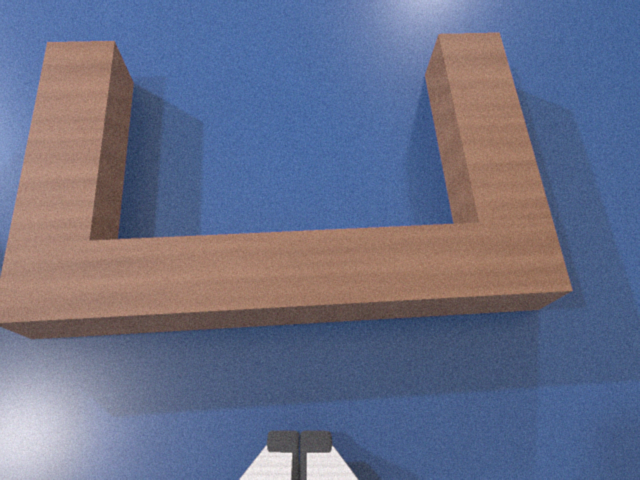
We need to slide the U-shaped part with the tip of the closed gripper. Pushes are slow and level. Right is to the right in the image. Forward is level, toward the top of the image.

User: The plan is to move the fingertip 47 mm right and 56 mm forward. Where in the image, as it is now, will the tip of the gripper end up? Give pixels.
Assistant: [446, 260]

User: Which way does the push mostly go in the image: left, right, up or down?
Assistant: up

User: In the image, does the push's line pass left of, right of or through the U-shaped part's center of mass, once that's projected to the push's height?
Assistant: Right of it

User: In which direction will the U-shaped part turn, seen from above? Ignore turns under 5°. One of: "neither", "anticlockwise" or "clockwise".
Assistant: anticlockwise
